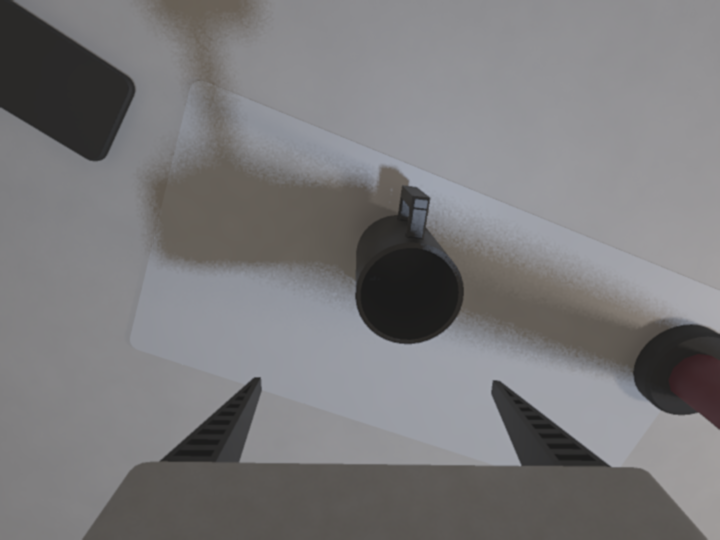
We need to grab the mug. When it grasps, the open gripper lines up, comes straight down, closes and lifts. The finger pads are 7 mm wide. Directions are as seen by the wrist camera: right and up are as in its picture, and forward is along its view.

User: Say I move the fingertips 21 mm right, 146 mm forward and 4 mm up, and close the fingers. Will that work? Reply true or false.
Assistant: false

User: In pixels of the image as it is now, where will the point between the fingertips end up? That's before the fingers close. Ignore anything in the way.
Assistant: (395, 329)

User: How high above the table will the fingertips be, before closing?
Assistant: 52 mm
